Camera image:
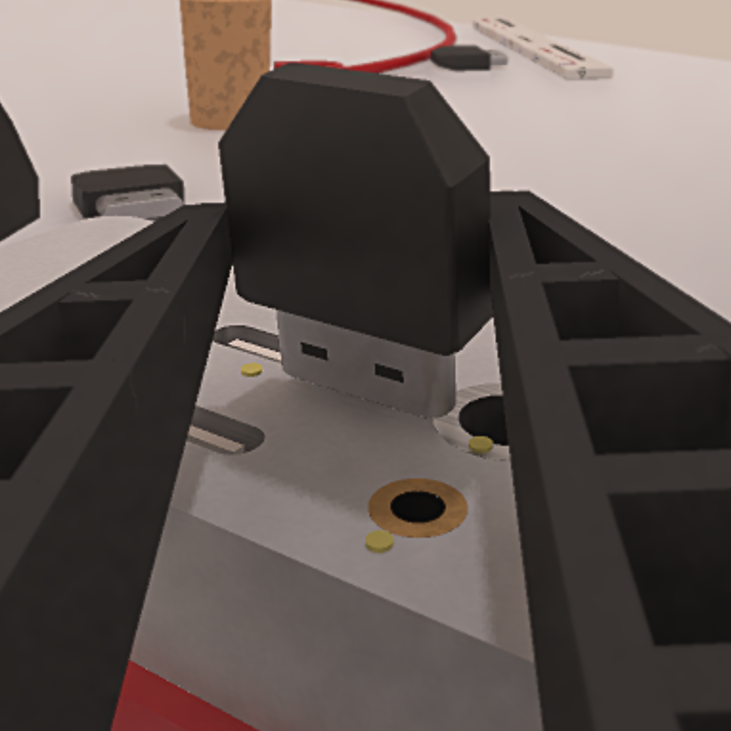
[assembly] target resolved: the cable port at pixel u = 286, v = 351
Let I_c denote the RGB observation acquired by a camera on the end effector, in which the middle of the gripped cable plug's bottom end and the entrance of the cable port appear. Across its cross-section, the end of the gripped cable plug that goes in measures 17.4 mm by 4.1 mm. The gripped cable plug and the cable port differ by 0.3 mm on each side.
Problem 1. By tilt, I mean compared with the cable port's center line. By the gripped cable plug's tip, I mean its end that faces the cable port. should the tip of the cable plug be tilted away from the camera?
no
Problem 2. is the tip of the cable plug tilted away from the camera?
yes
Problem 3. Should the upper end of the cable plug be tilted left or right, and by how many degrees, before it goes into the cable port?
Right, 4 degrees
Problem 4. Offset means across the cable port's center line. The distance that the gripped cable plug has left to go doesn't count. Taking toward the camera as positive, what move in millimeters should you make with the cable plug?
-10.8 mm
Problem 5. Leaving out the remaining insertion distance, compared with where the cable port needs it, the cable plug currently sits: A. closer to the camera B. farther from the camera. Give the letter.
A
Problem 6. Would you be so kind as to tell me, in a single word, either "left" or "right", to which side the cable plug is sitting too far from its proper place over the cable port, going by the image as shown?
right
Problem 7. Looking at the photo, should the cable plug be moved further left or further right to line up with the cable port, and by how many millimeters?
Further left, 7.4 mm
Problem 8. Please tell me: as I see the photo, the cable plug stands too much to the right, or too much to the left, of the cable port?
Too much to the right
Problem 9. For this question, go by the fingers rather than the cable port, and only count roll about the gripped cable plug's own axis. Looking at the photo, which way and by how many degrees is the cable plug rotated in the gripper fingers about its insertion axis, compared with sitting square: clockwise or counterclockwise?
clockwise, 30°
